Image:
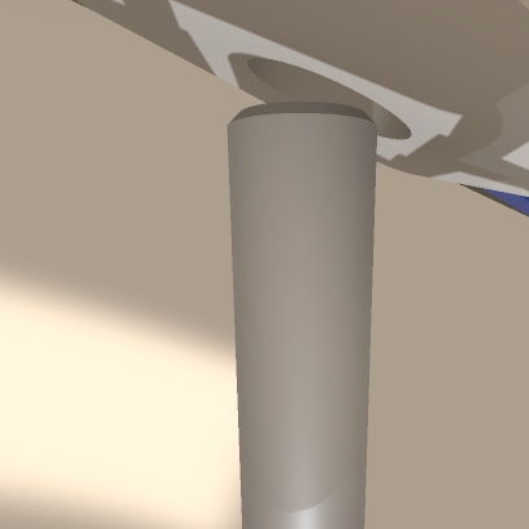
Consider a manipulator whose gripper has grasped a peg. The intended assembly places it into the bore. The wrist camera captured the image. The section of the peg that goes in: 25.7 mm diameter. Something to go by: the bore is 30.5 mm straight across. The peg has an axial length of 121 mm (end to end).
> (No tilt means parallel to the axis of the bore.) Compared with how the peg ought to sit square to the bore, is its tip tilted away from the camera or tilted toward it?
Away from the camera
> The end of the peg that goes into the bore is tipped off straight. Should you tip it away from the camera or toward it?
toward
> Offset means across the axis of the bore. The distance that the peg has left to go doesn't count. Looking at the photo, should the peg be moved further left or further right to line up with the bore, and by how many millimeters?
Further right, 3.7 mm
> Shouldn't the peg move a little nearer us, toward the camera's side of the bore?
No
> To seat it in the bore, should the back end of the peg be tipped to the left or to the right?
left
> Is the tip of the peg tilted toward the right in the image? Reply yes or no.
no
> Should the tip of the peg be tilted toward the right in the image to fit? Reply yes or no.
yes
